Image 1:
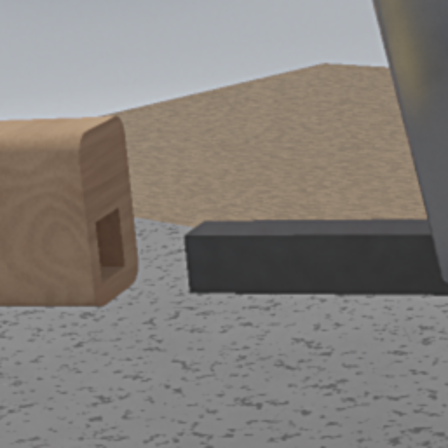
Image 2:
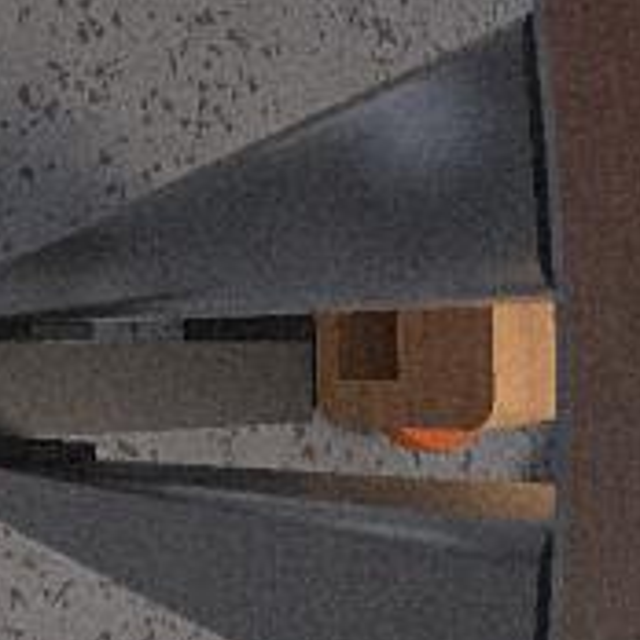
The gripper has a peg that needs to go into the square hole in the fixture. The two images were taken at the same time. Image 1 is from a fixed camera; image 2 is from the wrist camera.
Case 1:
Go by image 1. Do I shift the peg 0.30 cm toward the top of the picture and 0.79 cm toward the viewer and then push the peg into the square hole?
Yes. It's already straight, so go ahead.
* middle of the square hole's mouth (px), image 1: (110, 244)
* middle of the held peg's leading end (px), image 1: (197, 256)
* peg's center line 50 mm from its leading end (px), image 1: (402, 256)
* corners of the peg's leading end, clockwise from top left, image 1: (183, 235), (204, 220), (210, 277), (189, 293)
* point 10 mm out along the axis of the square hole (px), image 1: (149, 244)
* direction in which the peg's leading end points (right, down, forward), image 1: [-0.93, 0.00, 0.38]
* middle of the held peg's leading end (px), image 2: (284, 381)
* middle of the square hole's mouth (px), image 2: (367, 341)
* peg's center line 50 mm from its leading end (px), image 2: (71, 387)
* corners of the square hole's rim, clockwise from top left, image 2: (336, 304), (396, 300), (398, 380), (338, 380)
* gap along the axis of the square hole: 1.89 cm
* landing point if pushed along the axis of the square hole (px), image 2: (348, 377)
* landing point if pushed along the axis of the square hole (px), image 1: (123, 257)
